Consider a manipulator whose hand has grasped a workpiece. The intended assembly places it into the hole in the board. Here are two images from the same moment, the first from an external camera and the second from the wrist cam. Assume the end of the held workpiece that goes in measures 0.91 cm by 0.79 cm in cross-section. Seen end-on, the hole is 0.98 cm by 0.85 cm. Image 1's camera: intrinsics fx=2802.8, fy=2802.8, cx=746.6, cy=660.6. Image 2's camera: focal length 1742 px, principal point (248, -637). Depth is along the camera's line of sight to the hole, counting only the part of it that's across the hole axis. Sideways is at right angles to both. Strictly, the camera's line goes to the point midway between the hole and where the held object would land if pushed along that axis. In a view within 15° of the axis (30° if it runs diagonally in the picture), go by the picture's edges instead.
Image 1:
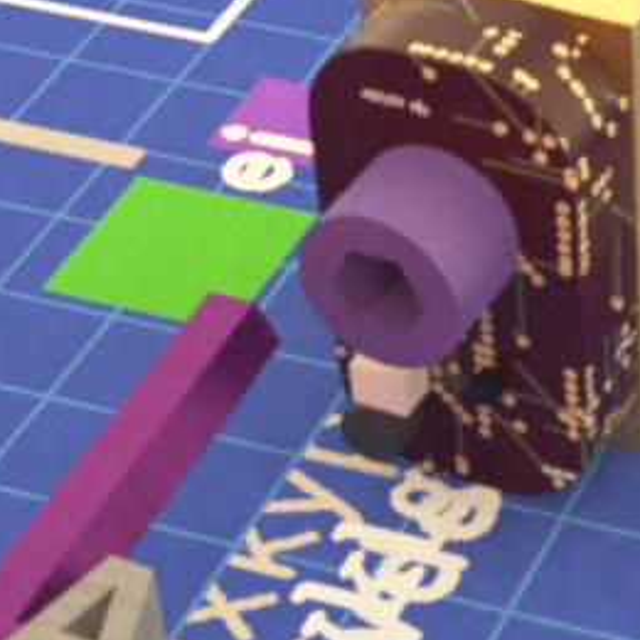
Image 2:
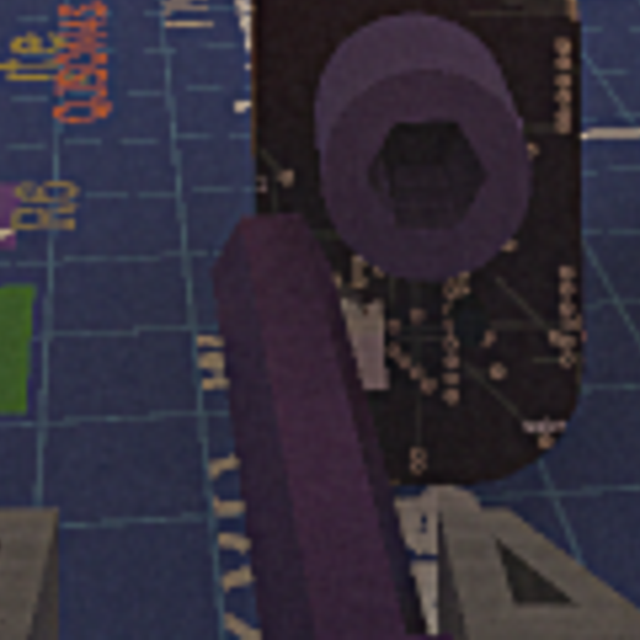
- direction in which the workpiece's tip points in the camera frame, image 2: [-0.09, 0.00, 1.00]
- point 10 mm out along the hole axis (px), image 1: (322, 356)
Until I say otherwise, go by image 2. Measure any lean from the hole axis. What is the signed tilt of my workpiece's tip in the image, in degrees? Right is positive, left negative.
-5°
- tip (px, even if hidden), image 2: (270, 263)
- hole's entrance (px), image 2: (426, 175)
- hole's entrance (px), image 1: (377, 293)
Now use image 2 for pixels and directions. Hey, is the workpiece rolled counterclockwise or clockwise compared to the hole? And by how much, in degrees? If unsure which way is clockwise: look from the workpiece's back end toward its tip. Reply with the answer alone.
clockwise, 1°
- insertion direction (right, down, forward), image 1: [0.40, -0.64, 0.65]
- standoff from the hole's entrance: 5 mm
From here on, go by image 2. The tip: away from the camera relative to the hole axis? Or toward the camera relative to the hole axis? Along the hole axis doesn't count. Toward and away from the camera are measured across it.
away
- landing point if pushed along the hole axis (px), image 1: (264, 299)
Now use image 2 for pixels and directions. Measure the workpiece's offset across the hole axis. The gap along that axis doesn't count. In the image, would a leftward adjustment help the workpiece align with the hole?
No
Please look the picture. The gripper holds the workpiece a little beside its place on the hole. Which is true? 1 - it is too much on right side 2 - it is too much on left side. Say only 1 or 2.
2
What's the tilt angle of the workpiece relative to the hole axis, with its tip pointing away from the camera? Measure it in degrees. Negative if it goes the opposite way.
-1
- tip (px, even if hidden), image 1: (239, 327)
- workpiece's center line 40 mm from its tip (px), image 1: (26, 611)
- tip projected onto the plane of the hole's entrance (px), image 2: (269, 233)
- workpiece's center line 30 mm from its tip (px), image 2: (322, 523)
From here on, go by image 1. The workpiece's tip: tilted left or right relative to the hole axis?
left
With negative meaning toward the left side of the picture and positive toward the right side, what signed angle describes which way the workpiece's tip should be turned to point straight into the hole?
+4°
